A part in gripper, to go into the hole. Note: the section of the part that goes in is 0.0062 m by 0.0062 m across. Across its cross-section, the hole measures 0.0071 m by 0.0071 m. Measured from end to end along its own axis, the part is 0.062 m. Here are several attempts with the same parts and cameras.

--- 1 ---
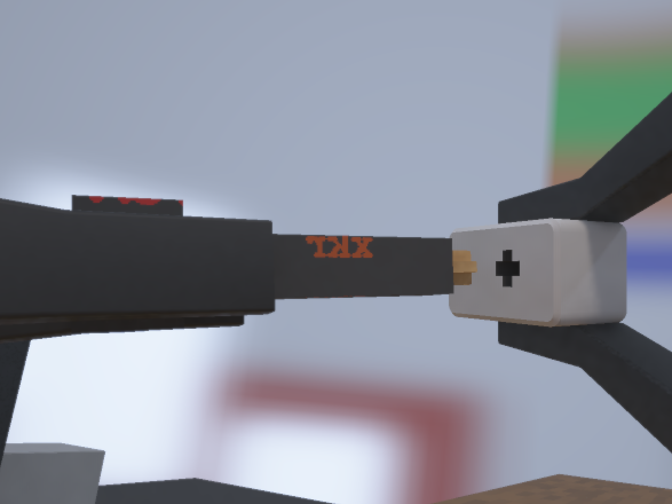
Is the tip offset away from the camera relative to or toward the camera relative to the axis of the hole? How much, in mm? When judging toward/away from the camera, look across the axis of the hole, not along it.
0 mm

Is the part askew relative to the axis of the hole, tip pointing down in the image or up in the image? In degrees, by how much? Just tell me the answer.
0 degrees

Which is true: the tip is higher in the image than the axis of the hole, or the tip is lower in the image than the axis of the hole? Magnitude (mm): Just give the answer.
0 mm

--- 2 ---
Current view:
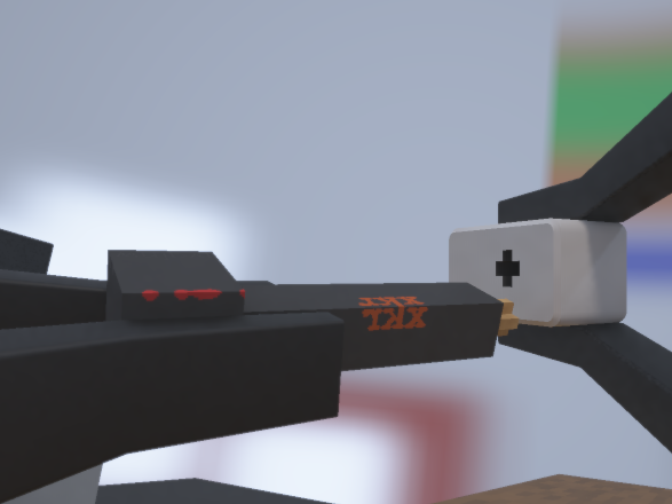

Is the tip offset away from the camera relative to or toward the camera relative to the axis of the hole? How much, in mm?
Toward, 6 mm

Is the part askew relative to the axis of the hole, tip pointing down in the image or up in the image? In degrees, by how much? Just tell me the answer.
0 degrees

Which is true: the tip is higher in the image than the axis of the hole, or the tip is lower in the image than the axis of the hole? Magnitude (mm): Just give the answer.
Lower, 9 mm

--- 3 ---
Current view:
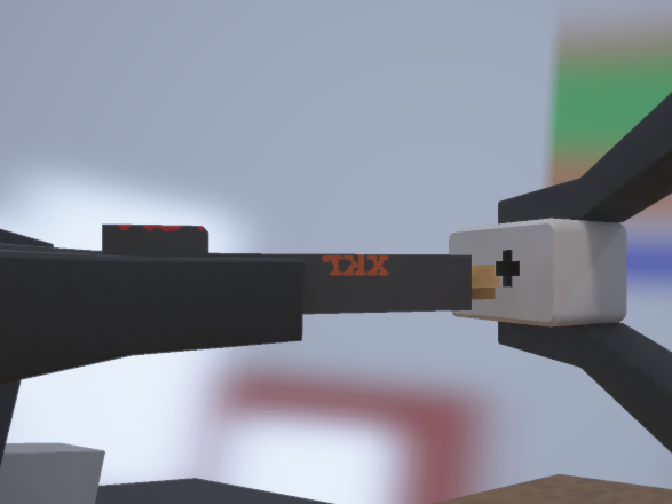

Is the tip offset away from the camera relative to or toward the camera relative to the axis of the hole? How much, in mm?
Toward, 3 mm

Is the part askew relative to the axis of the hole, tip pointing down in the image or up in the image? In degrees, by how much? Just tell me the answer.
0 degrees

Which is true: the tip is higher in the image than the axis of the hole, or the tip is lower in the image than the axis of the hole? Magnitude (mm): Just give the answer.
Lower, 2 mm

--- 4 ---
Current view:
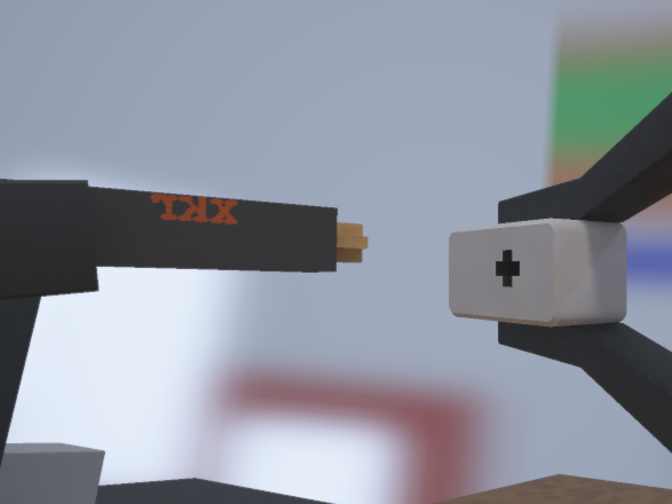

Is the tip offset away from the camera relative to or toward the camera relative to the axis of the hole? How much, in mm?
0 mm

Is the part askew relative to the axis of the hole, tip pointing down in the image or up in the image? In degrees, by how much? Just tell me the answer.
Down, 1 degree

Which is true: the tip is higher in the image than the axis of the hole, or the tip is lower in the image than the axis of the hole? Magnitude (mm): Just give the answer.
Higher, 4 mm

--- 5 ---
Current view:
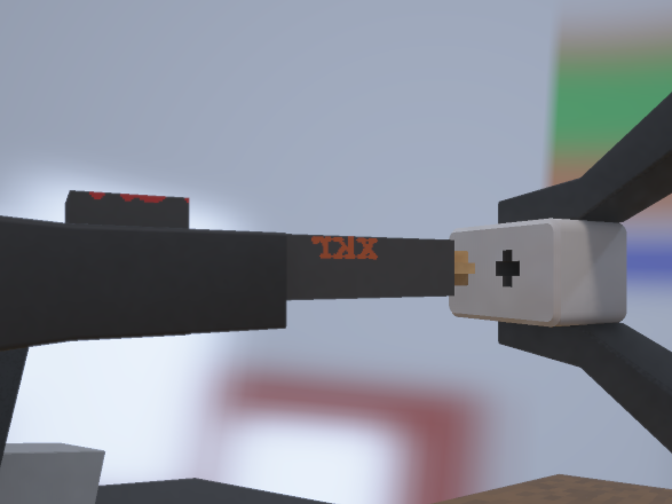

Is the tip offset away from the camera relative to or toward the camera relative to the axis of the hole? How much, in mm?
0 mm

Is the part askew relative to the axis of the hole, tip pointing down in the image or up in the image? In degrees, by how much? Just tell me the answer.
0 degrees

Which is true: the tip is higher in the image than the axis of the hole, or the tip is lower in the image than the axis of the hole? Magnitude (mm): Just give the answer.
0 mm

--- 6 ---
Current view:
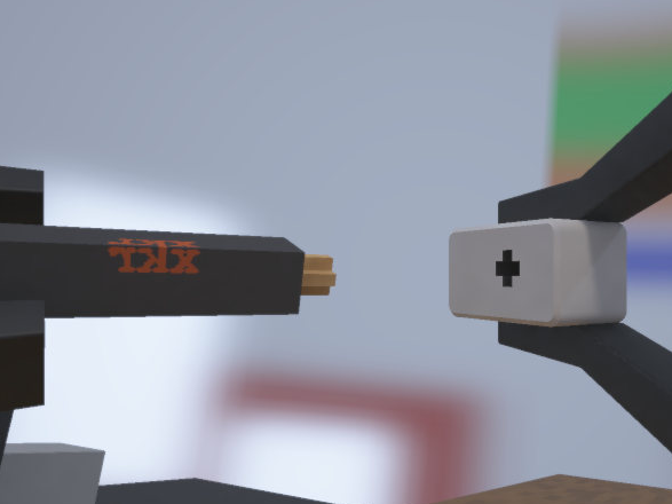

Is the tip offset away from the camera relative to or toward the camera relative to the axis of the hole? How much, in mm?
Away, 1 mm

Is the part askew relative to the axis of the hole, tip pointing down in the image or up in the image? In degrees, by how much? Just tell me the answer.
Down, 1 degree

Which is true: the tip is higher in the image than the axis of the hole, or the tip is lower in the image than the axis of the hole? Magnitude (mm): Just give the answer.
Lower, 1 mm

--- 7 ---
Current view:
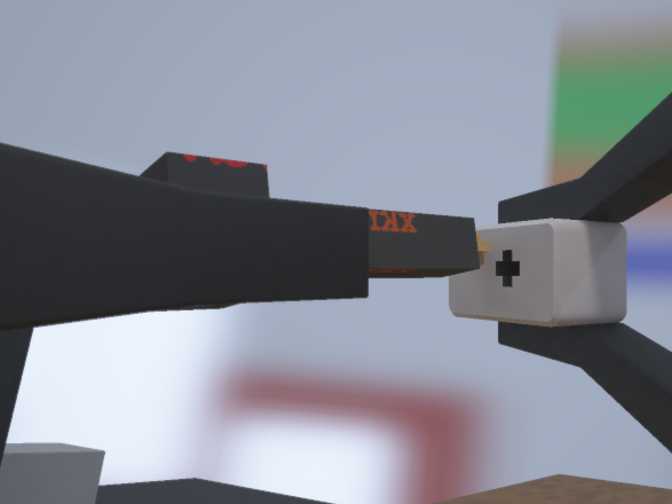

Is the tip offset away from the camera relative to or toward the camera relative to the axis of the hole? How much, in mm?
Away, 6 mm

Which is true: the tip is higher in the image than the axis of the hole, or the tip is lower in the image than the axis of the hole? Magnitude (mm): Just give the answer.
Higher, 4 mm

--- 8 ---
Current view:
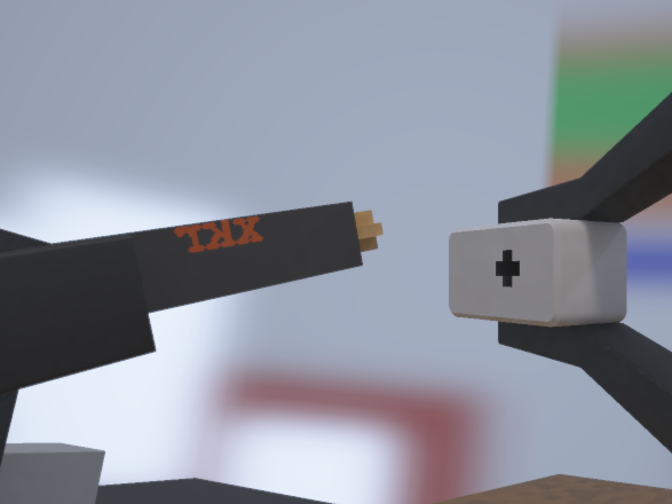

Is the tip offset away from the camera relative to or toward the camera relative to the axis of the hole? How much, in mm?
Toward, 3 mm

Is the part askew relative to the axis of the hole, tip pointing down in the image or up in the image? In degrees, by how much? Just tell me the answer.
Up, 11 degrees

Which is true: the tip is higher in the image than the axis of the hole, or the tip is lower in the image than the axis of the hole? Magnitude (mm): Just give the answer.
Higher, 6 mm
